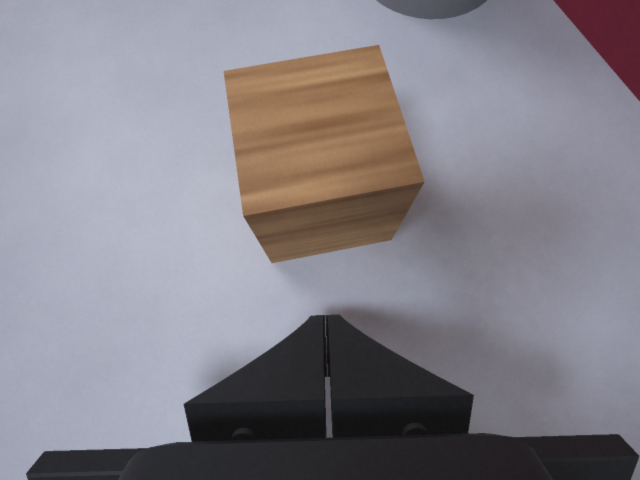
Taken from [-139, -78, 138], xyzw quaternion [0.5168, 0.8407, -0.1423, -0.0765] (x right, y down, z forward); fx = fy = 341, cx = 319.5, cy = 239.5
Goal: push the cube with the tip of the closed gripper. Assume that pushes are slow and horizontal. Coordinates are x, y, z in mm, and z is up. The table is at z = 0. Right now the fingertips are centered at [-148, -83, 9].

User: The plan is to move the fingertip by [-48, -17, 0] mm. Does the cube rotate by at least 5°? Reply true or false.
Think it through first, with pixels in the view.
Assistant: The push goes from [325, 326] to [341, 202].
In the view, it goes mostly up.
The center of mass is at [319, 167]. Projected to the push's height, it's at [319, 188].
The push's line passes right of the center of mass.
Pushing up, right of the center of mass, turns it counterclockwise.
Answer: true

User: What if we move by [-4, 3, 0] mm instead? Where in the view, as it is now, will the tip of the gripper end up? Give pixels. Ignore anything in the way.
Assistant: [337, 321]
